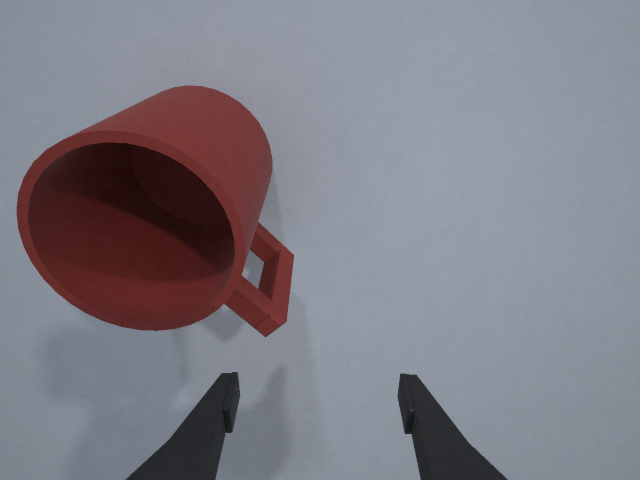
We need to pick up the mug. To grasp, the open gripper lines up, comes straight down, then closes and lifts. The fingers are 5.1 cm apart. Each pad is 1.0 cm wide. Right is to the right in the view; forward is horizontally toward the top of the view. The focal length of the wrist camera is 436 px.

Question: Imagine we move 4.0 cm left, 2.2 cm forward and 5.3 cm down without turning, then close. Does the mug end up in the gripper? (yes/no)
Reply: yes

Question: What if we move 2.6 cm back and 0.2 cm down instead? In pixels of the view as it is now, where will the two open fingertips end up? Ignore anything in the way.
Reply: [246, 432] and [391, 433]

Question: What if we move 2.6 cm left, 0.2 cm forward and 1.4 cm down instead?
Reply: [170, 348] and [317, 349]

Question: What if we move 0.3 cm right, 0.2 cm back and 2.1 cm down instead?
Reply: [257, 345] and [397, 346]

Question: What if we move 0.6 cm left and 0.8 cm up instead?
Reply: [215, 403] and [382, 404]

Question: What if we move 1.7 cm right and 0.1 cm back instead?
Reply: [292, 386] and [450, 387]

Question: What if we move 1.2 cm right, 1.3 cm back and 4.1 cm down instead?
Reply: [288, 331] and [410, 332]

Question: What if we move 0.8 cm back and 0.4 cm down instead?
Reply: [243, 392] and [394, 394]

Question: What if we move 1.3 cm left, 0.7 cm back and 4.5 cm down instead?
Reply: [228, 315] and [349, 316]
